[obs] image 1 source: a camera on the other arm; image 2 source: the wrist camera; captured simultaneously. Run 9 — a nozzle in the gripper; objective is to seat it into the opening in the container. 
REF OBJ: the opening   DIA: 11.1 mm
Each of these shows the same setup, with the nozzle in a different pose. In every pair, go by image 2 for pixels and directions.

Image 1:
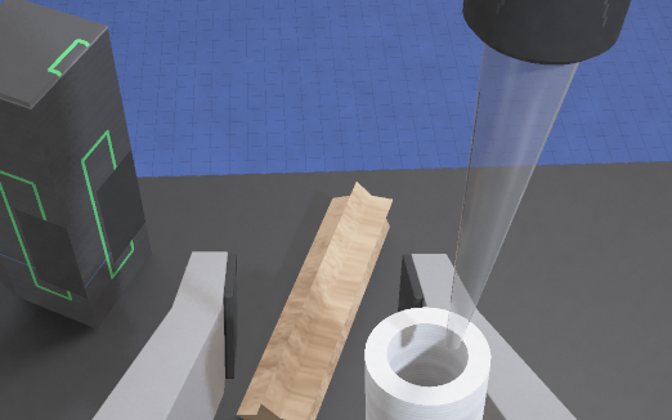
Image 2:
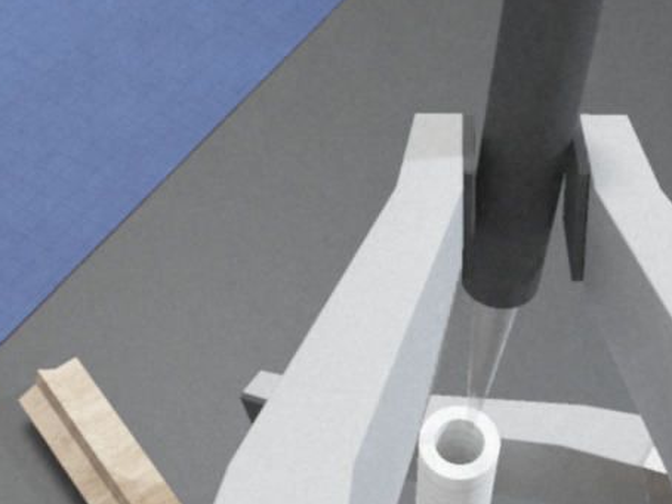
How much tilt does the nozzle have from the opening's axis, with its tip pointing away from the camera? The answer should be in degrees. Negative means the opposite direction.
-6
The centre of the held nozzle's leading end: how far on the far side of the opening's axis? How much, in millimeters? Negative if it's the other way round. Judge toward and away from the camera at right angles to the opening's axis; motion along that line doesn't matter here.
2
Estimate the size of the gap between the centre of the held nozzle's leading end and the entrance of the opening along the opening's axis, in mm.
3 mm

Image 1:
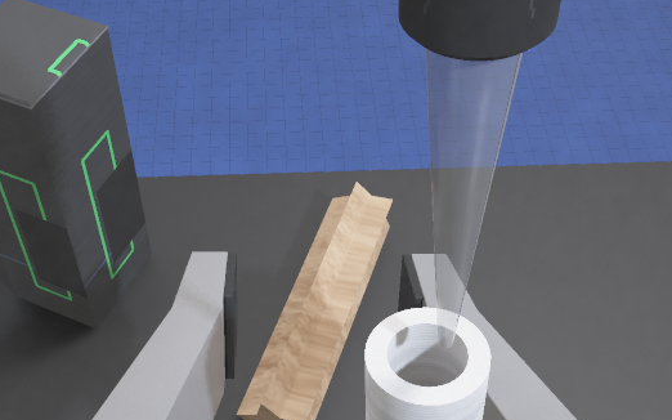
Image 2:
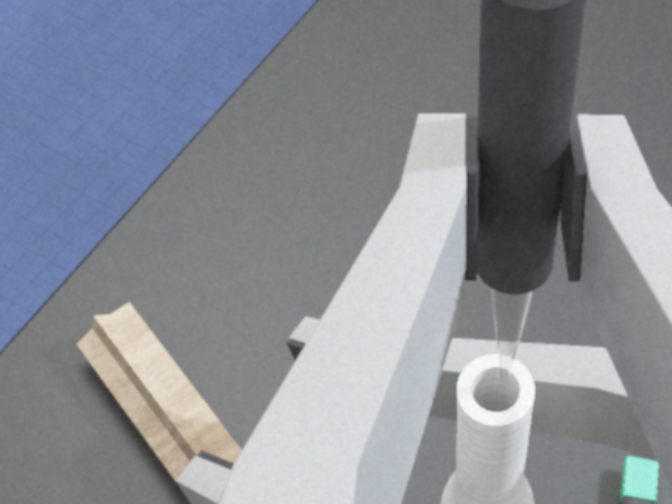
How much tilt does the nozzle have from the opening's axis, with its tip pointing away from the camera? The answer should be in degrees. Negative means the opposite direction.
-1
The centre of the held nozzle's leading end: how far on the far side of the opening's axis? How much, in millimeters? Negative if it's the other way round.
2
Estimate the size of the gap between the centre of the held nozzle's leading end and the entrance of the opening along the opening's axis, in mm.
4 mm
